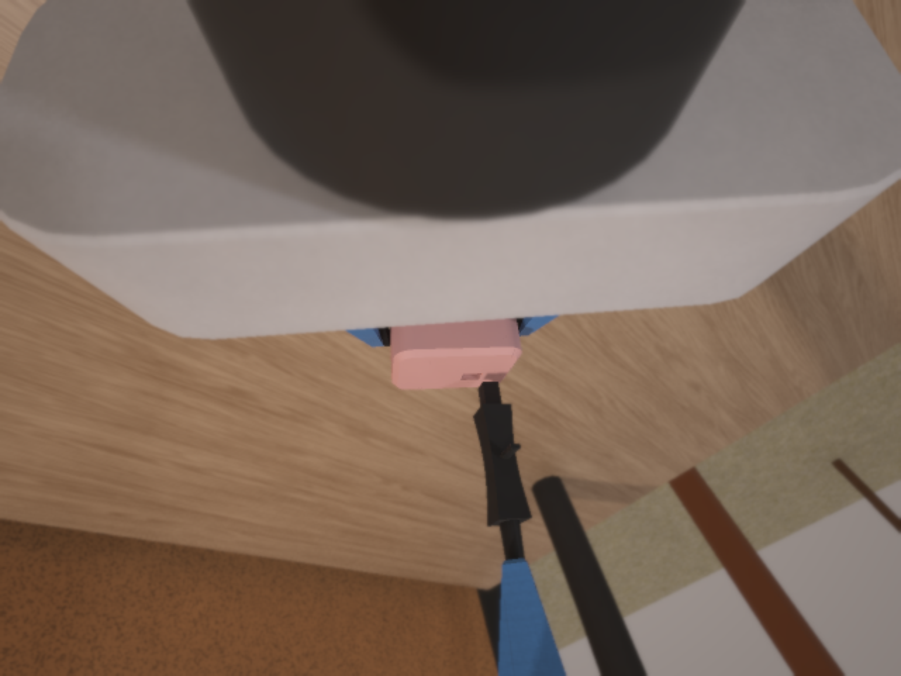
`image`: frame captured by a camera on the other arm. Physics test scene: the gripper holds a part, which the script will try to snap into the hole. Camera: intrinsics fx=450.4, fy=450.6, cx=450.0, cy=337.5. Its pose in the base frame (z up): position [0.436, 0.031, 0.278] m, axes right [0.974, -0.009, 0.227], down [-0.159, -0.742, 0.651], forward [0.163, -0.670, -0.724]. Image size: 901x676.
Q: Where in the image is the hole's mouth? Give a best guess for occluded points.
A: (471, 377)
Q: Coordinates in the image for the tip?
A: (487, 385)
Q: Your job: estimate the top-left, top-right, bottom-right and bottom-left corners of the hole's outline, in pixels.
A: (463, 374), (481, 373), (478, 380), (460, 380)
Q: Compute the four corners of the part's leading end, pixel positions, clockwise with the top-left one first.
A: (482, 381), (498, 381), (493, 388), (477, 388)
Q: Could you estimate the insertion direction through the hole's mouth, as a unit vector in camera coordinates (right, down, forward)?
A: [-0.09, -0.90, 0.42]
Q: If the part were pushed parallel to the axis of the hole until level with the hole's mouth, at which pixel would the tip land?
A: (486, 374)
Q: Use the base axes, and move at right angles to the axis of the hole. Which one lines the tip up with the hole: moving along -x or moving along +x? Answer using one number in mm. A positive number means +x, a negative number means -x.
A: -4.1
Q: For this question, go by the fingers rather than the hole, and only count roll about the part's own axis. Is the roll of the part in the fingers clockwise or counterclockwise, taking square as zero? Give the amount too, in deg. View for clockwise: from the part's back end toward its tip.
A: Hard to tell from this view: probably between 58.0° clockwise and 18.0° clockwise. A closer look or another angle would help.
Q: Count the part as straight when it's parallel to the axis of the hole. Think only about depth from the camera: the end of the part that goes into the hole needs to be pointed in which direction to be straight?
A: Toward the camera
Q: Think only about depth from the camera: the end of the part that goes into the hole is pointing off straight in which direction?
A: Away from the camera
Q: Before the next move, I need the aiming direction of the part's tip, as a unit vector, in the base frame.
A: [0.12, 0.29, -0.95]
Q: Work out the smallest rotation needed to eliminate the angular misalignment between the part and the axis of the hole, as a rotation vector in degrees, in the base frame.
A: [6, 0, 1]
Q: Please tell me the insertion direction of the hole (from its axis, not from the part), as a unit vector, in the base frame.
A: [0.12, 0.39, -0.91]
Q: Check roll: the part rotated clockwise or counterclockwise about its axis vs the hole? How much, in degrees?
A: Hard to tell from this view: probably between 25.0° clockwise and 15.0° counterclockwise. I'd look again from closer, or from another side.
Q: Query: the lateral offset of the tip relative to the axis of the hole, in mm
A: 4.3 mm
